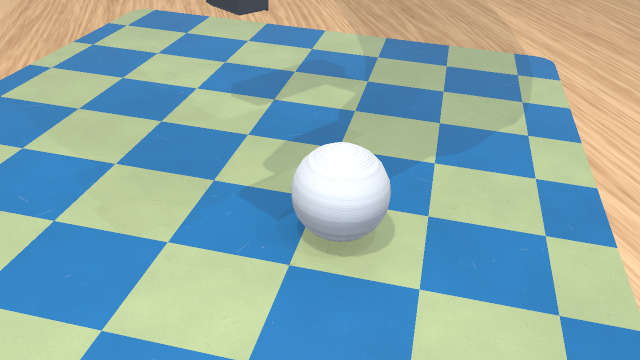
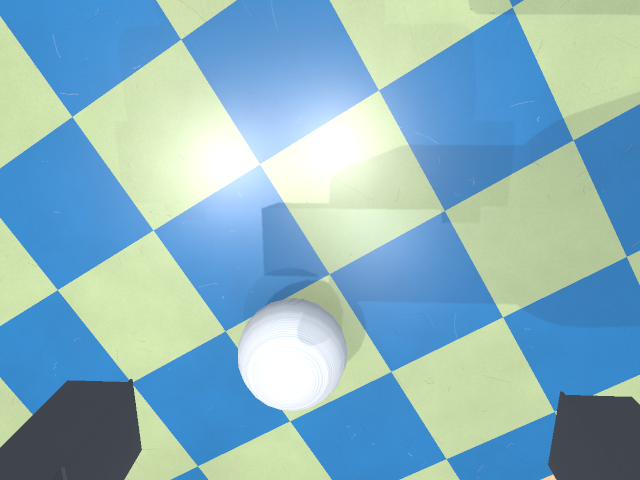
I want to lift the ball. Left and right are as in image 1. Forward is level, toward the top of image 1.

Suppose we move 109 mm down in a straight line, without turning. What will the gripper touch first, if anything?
The table
